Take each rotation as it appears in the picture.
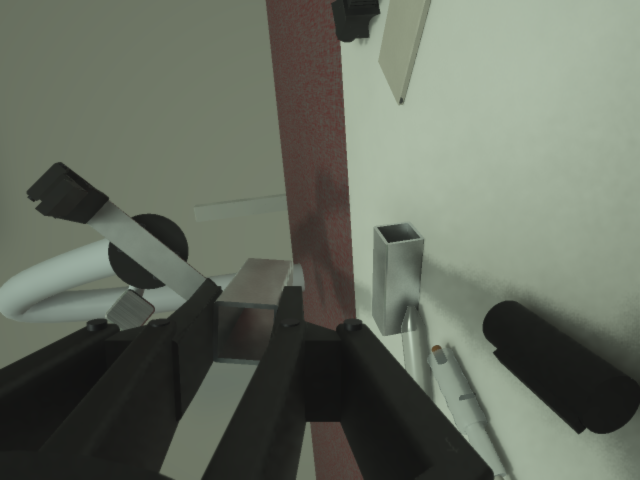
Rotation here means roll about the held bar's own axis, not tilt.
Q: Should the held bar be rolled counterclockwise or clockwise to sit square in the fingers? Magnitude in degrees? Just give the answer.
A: counterclockwise, 4°
